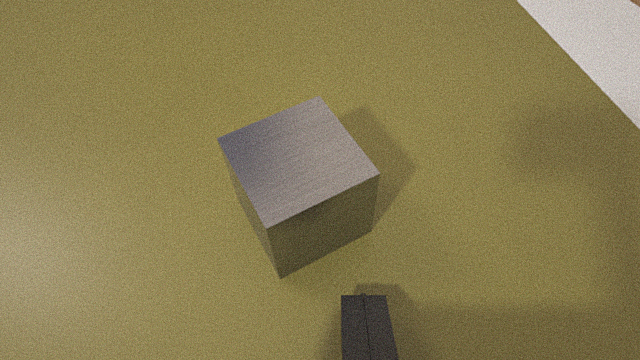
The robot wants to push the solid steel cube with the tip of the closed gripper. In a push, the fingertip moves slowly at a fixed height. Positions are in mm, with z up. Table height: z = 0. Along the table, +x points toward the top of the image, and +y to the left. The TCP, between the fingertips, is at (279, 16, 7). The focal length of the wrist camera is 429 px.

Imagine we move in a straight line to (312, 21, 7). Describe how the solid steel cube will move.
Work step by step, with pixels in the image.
The push goes from (362, 306) to (346, 222).
In the image, it goes mostly up.
The center of mass is at (299, 188). Projected to the push's height, it's at (301, 207).
The push's line passes right of the center of mass.
Pushing up, right of the center of mass, turns it counterclockwise.
Answer: It slides, and turns counterclockwise by about 15° (seen from above).
